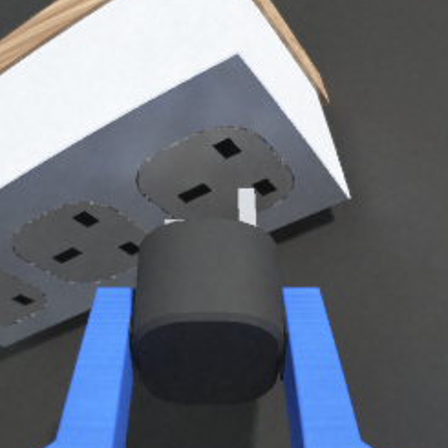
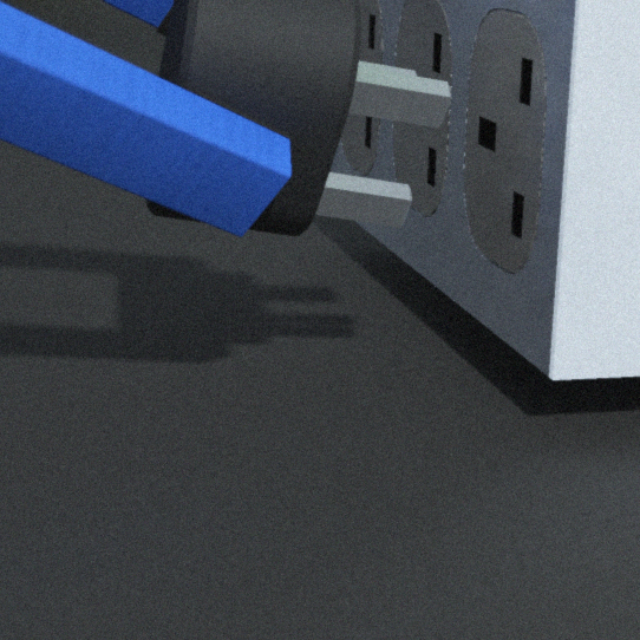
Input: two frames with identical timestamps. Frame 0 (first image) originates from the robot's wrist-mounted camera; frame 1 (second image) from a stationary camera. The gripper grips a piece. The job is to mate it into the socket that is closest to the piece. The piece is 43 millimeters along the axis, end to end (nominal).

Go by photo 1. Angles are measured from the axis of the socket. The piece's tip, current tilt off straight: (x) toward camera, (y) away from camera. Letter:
y
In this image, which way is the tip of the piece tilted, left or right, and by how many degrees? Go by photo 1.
Right, 7 degrees
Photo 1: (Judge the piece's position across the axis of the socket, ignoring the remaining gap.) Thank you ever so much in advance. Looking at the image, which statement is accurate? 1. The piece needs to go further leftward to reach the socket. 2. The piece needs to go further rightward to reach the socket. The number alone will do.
2
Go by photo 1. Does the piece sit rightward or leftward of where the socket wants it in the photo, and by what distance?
Leftward, 4.3 mm
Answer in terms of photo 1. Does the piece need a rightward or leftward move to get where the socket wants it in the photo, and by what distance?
Rightward, 4.3 mm
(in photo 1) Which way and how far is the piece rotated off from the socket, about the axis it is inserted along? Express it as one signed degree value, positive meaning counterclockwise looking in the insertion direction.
-31°
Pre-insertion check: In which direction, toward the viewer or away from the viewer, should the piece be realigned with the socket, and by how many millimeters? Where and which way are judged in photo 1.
Away from the viewer, 1.1 mm
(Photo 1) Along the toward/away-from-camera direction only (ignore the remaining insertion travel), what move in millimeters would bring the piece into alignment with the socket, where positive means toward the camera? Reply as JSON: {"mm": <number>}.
{"mm": -1.1}
